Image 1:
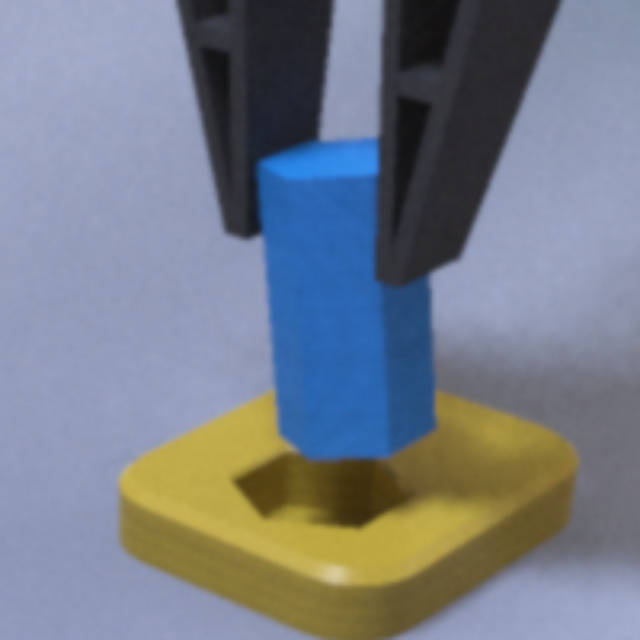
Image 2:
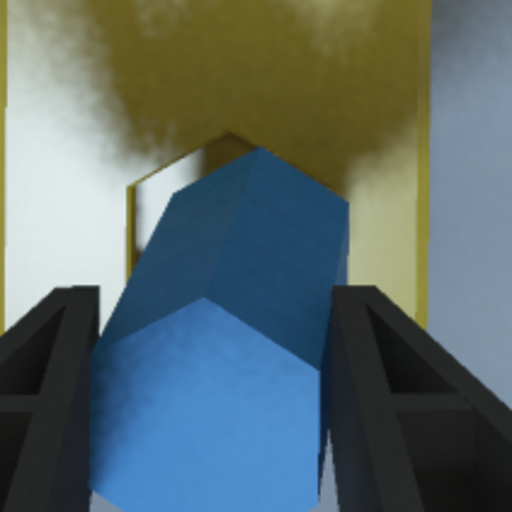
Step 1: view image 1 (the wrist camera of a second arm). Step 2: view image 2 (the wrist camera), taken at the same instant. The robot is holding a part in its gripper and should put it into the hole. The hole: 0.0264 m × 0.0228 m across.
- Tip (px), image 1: (356, 432)
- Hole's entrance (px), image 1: (321, 485)
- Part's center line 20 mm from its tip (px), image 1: (348, 295)
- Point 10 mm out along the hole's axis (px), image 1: (325, 422)
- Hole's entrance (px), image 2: (229, 246)
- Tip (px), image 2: (259, 249)
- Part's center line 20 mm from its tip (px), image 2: (234, 330)
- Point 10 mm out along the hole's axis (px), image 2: (229, 281)
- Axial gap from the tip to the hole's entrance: 9 mm
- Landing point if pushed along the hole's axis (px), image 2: (258, 220)
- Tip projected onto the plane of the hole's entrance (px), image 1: (352, 485)
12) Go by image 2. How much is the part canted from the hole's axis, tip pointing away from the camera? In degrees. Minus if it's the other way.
0
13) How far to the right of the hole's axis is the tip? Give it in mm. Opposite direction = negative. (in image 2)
3
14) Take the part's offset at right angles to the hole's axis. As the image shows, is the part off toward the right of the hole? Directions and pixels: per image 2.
Yes
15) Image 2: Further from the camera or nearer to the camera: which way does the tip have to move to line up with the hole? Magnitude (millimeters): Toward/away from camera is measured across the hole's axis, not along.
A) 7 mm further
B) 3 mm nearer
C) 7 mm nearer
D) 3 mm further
D
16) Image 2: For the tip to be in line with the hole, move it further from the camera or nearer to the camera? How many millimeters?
3 mm further
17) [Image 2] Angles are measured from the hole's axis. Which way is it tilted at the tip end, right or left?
right
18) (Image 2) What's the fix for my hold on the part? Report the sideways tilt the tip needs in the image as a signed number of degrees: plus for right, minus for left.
-9°
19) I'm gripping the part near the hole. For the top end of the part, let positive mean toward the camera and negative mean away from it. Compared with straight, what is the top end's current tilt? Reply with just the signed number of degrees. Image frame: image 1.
-4
